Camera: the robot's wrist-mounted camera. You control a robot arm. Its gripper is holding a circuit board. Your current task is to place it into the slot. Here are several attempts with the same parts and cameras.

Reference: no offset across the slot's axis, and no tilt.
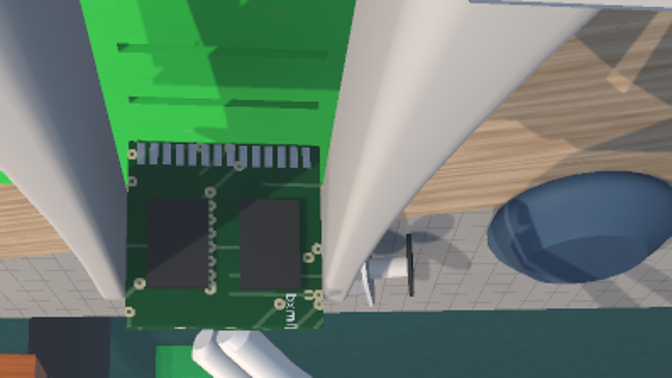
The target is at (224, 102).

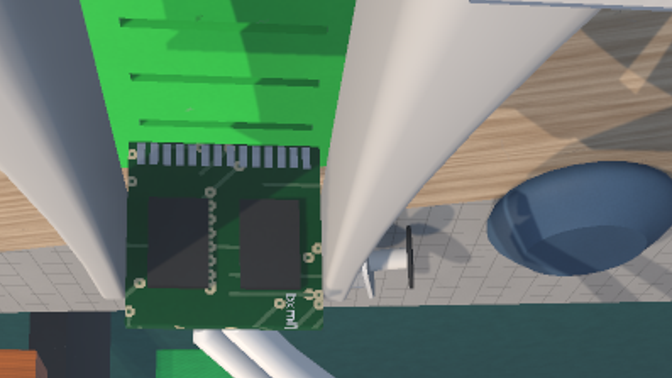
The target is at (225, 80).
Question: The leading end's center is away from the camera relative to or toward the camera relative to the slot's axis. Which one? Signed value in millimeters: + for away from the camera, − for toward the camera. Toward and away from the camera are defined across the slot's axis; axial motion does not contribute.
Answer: 0.0
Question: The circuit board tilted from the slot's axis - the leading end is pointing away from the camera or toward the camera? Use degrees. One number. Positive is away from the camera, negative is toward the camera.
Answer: 0
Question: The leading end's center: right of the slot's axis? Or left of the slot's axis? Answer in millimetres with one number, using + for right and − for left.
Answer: -0.2
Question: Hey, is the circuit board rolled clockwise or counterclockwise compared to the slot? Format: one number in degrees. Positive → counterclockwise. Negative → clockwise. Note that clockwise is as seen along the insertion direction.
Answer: 0

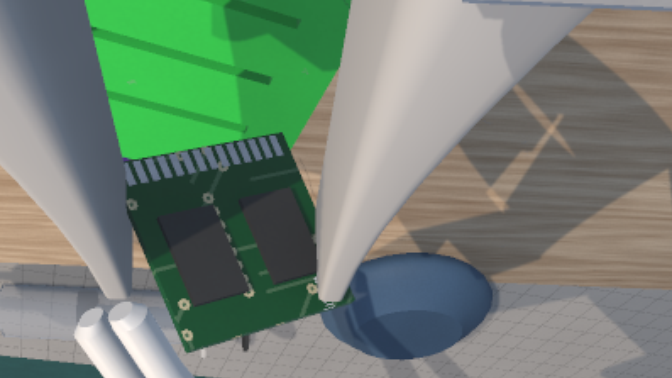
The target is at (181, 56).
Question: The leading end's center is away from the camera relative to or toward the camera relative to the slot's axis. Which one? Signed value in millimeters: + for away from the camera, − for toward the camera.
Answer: 1.8
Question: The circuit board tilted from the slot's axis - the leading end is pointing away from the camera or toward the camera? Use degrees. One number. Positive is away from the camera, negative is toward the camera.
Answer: -11
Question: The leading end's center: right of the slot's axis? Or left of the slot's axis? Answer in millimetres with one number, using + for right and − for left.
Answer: 3.0
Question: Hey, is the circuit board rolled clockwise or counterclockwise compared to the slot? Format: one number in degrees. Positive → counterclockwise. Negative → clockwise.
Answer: 1

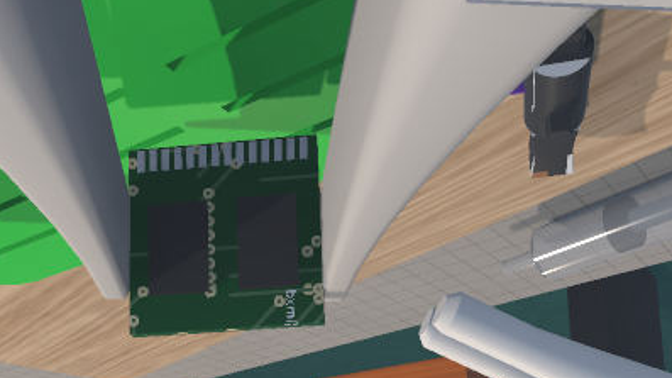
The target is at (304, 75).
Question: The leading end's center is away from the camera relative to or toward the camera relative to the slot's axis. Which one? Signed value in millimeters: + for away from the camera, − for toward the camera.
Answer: 10.6
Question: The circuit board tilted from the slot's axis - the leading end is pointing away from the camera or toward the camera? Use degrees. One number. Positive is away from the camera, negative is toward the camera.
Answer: -2
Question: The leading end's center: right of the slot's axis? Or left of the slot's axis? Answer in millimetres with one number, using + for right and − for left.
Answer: -12.7
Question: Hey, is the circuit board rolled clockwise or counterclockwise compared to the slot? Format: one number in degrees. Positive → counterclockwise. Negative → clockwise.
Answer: -28

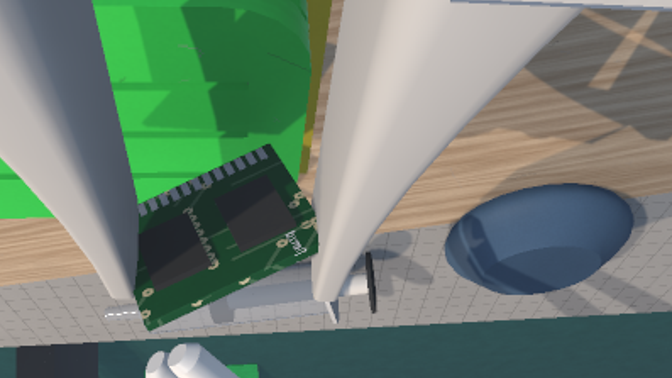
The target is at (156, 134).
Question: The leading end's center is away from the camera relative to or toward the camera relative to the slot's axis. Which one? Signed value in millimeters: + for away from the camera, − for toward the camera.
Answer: 2.9
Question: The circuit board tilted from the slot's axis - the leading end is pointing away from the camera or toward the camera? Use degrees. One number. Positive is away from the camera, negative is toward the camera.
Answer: 33
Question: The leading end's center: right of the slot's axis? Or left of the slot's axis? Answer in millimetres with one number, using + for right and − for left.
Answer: 5.4
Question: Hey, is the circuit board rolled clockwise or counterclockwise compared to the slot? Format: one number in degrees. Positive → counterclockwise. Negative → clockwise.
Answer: 15

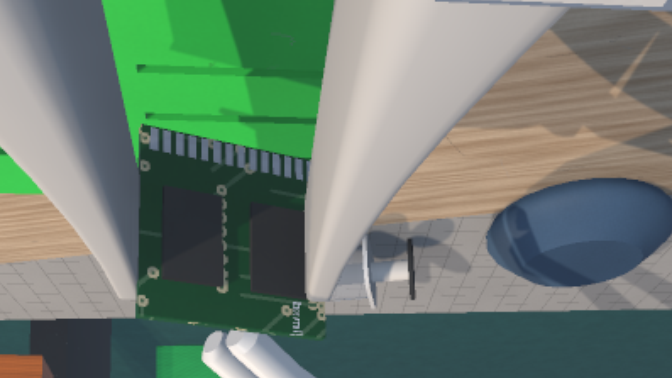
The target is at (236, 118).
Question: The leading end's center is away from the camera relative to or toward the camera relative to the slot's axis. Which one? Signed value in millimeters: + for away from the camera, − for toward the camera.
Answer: -7.0
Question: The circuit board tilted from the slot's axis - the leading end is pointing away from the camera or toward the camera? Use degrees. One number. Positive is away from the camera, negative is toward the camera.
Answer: 0
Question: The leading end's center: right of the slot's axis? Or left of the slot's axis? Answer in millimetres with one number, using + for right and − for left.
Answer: -0.4
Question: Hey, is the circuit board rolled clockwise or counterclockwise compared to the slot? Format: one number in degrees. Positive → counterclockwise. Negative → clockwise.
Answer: -19

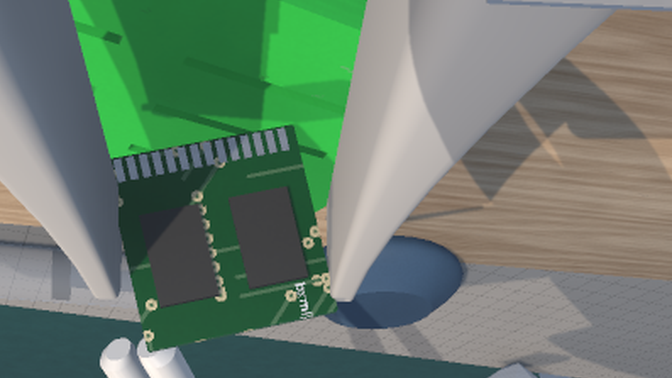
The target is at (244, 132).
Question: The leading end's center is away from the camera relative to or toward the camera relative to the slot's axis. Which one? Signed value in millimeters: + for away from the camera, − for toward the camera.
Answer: -3.4
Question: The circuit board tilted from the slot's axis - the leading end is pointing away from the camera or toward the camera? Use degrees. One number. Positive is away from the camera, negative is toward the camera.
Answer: -6
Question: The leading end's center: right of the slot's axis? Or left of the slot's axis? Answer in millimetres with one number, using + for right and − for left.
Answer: -7.1
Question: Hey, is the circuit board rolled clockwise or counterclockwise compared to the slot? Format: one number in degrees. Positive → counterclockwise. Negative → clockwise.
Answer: 25

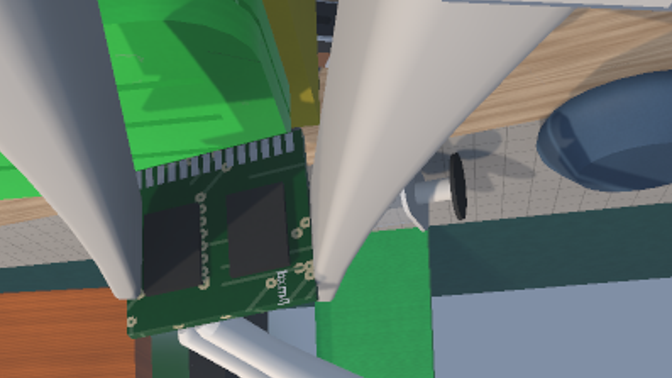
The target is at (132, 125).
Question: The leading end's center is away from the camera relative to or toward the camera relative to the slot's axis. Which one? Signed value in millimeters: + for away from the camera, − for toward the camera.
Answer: -4.6
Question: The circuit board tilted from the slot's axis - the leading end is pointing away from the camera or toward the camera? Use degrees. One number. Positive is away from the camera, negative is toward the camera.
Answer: 18
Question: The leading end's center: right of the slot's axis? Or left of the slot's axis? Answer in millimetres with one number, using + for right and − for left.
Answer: 13.2
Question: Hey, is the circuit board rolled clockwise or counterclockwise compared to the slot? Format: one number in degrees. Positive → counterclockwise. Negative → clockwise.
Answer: 7
